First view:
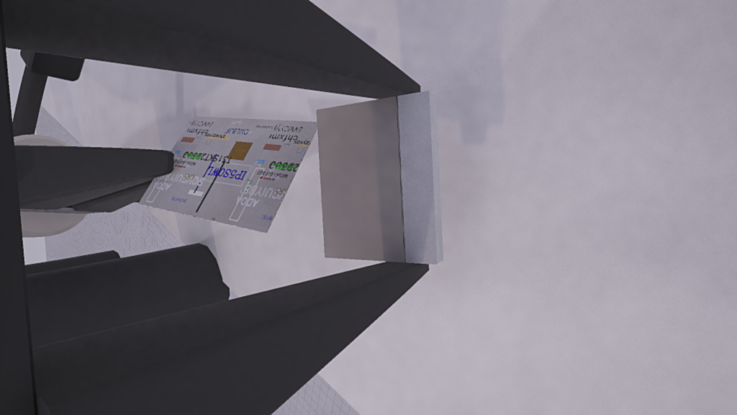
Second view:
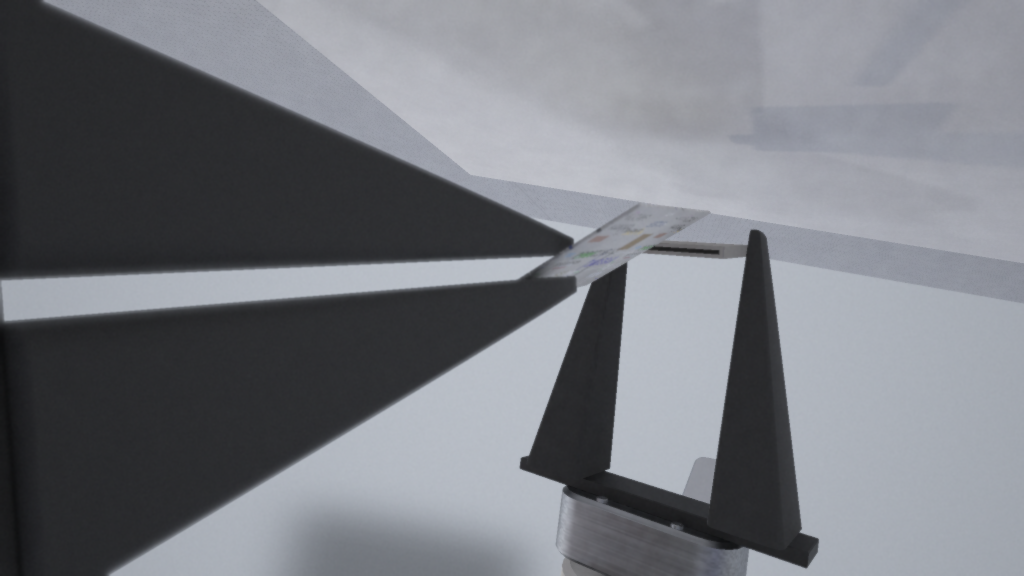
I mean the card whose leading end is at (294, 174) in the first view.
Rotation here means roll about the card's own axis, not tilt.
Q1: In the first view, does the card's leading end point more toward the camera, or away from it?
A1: toward

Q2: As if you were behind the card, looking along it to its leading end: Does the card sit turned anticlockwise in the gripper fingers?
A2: yes

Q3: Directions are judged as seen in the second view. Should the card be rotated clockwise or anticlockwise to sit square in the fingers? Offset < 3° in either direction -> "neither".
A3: clockwise

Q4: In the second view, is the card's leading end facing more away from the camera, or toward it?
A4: away

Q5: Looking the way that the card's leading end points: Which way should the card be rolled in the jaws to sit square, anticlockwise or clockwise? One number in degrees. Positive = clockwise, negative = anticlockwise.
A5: 25.8

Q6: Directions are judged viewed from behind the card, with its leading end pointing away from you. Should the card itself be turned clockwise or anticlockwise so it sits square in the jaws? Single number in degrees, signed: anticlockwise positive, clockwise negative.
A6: -25.8
